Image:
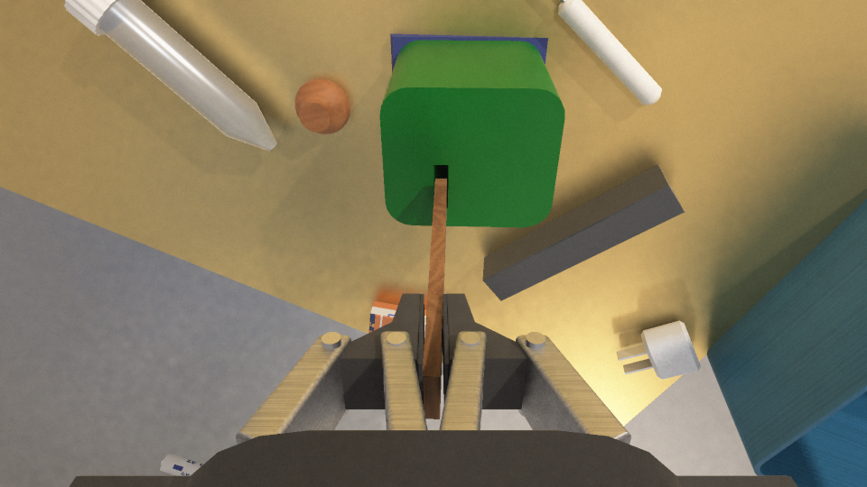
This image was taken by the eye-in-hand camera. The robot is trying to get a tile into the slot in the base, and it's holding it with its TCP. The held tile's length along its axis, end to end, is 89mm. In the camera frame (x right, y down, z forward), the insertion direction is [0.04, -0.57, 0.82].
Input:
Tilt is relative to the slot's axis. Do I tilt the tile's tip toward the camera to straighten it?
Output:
No.
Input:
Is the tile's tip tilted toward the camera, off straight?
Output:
Yes.
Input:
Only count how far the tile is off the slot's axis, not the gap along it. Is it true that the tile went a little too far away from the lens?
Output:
Yes
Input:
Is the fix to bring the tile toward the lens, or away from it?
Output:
Toward the lens, 3.0 mm.
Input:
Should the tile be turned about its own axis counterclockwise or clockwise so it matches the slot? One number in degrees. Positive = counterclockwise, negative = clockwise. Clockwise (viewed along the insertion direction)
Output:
0
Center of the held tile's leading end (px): [441, 198]
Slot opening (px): [441, 187]
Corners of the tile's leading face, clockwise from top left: [435, 178], [446, 178], [446, 217], [435, 216]
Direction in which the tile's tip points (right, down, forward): [0.04, -0.62, 0.78]
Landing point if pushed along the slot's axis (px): [441, 194]
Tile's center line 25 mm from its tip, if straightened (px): [439, 235]
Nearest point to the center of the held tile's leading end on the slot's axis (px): [440, 191]
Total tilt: 4 degrees
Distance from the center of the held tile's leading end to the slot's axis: 3.0 mm
